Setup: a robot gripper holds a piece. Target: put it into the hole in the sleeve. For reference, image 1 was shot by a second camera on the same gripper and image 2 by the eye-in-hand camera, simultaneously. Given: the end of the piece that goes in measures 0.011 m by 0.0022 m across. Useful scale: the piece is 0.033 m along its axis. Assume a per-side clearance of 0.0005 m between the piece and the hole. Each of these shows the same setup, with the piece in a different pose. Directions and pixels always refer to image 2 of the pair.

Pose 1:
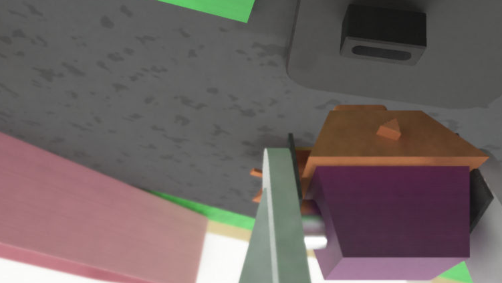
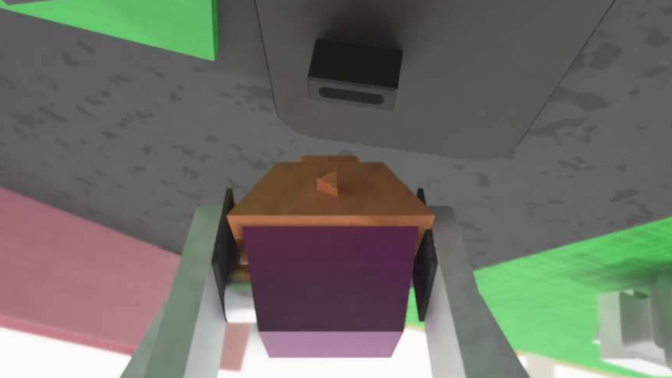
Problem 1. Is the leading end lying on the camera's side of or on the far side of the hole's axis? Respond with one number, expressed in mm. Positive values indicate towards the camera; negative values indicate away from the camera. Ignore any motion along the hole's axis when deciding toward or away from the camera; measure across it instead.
-7
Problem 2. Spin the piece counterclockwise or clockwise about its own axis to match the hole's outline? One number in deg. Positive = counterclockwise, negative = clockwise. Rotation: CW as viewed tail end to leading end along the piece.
1
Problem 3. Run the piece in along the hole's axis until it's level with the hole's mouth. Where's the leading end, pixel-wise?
(338, 114)
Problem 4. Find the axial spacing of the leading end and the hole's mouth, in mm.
10 mm

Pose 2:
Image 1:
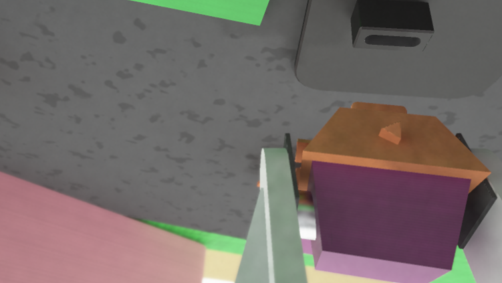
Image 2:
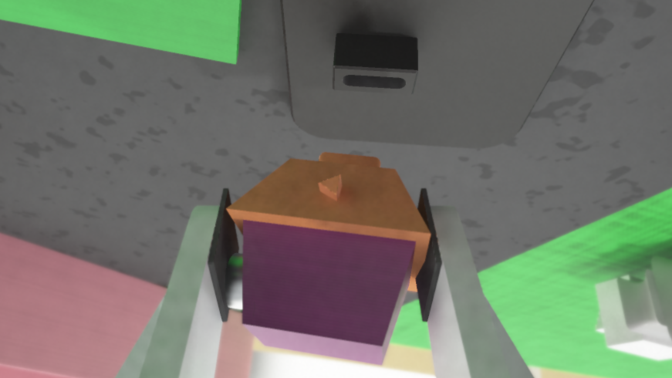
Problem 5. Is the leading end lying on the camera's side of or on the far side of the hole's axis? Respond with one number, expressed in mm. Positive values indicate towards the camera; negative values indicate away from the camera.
-3
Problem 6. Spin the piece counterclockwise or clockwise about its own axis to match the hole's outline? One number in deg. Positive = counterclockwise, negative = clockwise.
-5
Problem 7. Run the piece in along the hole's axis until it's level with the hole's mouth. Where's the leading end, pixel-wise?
(354, 90)
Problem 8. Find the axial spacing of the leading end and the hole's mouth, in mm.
15 mm
